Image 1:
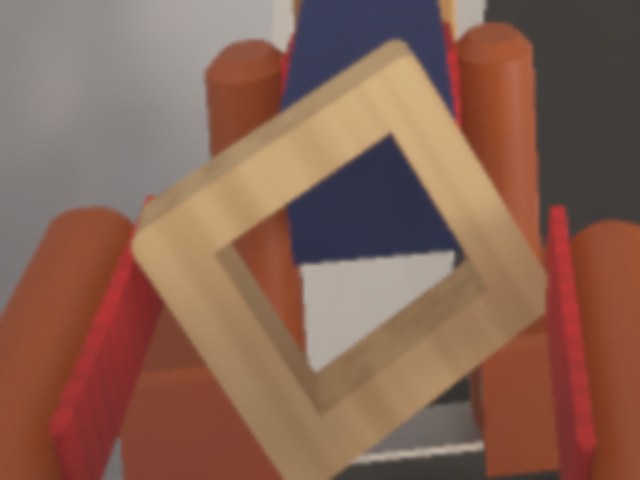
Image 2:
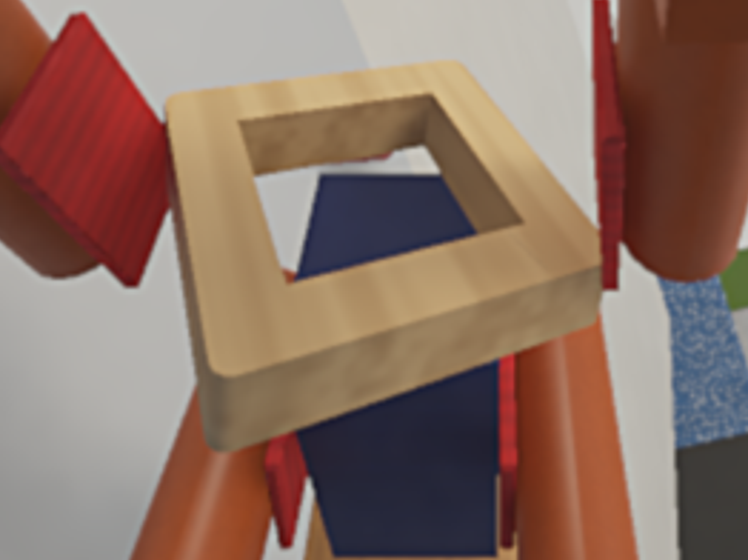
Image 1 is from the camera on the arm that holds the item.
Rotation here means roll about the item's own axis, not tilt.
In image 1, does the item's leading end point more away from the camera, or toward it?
away

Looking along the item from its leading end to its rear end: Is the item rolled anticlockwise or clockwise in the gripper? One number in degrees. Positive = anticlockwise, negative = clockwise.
-32.4

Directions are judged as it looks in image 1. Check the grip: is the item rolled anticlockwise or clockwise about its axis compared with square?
anticlockwise

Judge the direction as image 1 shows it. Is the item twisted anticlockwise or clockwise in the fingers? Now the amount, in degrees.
anticlockwise, 32.4°

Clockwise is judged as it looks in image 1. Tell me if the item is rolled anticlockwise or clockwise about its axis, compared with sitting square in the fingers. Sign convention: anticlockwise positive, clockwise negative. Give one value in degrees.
32.4
